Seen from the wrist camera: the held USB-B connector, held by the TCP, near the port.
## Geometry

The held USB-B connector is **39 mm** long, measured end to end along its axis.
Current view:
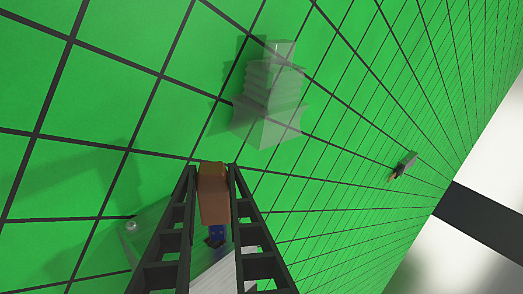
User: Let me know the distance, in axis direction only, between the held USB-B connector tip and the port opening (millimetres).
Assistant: 2.6
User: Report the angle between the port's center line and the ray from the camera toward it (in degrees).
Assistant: 37
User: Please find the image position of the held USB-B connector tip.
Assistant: x=218, y=234
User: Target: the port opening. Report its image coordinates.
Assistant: x=215, y=240
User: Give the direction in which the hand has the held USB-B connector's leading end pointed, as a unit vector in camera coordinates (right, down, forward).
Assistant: [-0.02, 0.81, 0.59]
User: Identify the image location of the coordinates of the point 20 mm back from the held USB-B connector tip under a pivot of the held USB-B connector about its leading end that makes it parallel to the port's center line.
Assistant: x=215, y=203
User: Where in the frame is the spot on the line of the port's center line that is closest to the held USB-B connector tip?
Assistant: x=215, y=236
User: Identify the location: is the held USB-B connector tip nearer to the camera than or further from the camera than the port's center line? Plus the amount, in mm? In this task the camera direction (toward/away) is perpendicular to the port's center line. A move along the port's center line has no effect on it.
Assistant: 1.2 mm further
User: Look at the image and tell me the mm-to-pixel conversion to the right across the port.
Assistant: 2.3
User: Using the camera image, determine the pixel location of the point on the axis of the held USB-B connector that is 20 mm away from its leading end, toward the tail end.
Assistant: x=214, y=203
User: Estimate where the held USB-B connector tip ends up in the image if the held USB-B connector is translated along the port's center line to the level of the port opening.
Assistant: x=218, y=237
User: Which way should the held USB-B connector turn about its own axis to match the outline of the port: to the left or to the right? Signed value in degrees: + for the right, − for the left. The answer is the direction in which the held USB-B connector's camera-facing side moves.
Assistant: 36
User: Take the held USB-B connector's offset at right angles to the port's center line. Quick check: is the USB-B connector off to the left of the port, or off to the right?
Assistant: It's off to the right.
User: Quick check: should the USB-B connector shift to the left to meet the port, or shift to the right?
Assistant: It should shift to the left.
